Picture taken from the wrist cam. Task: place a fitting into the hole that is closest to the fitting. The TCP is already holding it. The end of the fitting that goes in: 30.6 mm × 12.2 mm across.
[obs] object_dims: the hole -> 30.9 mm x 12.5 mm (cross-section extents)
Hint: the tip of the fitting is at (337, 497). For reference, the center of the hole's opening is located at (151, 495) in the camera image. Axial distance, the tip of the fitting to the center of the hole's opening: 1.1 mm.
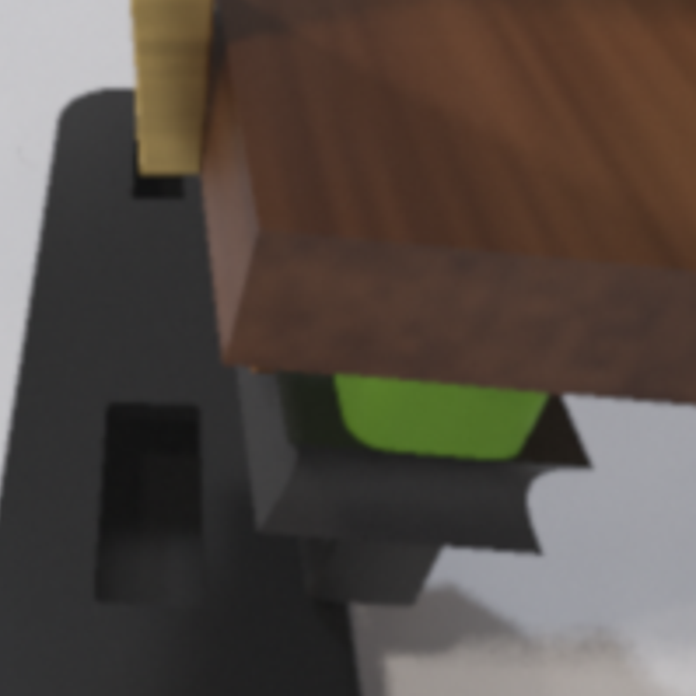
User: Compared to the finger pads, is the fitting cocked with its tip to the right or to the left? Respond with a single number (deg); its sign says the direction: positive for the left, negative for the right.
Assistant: 6
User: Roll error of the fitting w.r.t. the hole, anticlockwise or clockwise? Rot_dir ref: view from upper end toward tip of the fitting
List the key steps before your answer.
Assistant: Across its tip, its midline runs from (289, 493) to (385, 501)
Matched to the hole, that would run from (289, 491) to (385, 503)
So it's rolled about 3° anticlockwise
Answer: Anticlockwise
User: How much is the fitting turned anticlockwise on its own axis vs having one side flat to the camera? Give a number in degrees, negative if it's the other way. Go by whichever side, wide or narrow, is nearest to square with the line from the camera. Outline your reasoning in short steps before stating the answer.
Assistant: Across its tip, its midline runs from (289, 493) to (385, 501)
Square to the camera, that would run from (291, 478) to (384, 518)
So it's rolled about 25° anticlockwise
Answer: 25
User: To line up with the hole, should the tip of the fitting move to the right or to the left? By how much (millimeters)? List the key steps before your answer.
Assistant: Tip at (337, 497), hole at (151, 495)
Gap along the axis ≈ 1.1 mm
Pushed straight in, it lands at (336, 503)
Its miss has a component of 185.4 px to the right
Scale that way ≈ 8.39 px/mm
Offset = 185.4 / 8.39 = 22.1 mm
Answer: Left, 22.1 mm
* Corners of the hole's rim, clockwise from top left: (106, 401), (200, 404), (205, 607), (92, 602)
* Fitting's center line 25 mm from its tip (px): (395, 347)
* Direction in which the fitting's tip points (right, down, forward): [-0.10, 0.78, 0.61]
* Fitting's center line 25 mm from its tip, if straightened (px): (361, 344)
